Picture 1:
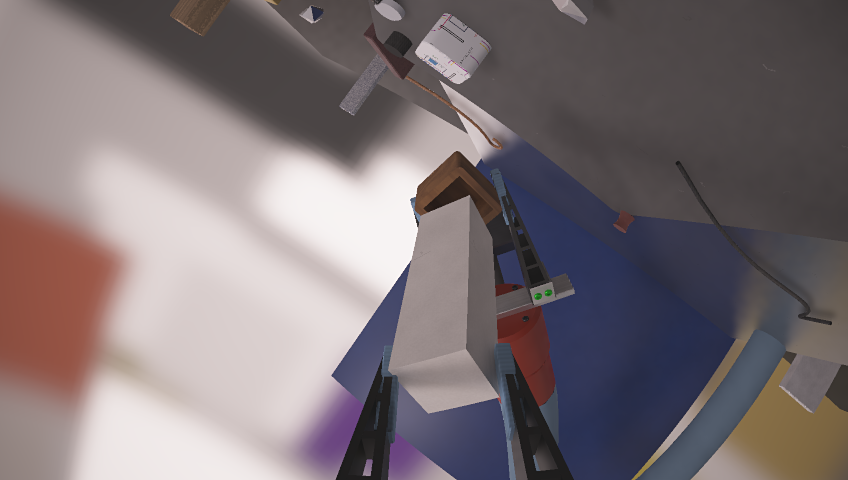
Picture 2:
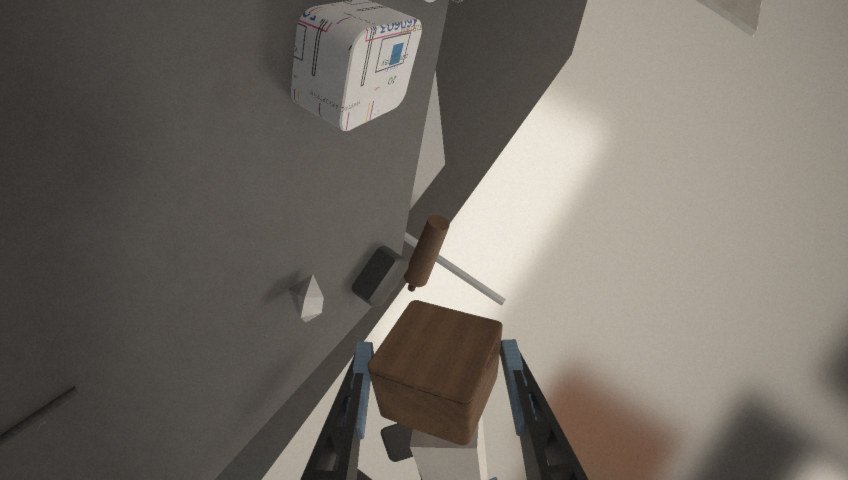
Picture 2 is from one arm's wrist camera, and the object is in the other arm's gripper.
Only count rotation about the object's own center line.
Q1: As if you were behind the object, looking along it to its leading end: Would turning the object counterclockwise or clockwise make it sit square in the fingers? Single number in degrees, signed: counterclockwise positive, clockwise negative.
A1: -27
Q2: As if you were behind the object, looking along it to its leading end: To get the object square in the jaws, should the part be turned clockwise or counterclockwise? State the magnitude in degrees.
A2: Clockwise, 27 degrees
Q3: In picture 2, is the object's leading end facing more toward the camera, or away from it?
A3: Toward
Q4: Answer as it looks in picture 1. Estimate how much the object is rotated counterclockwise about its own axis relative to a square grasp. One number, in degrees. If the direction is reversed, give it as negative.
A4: 27
